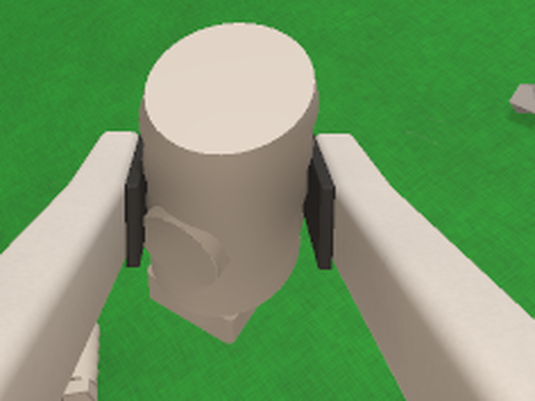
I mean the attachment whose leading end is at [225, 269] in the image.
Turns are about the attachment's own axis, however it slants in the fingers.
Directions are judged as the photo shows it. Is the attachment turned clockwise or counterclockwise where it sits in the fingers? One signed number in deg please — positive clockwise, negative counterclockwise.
32

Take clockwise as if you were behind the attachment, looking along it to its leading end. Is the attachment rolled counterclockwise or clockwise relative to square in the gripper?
Clockwise

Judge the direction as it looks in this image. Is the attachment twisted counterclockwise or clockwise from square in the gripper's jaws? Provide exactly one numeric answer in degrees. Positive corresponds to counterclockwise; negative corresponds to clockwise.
-32
